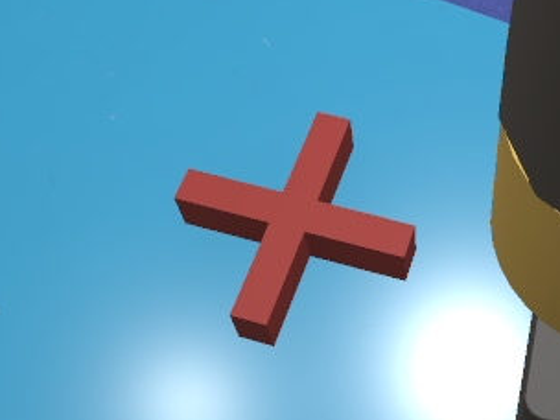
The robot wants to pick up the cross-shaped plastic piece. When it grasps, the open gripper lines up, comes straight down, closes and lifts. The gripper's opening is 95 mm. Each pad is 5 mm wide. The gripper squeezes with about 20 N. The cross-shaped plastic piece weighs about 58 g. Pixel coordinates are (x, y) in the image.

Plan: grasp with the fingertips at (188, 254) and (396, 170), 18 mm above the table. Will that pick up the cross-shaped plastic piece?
Yes
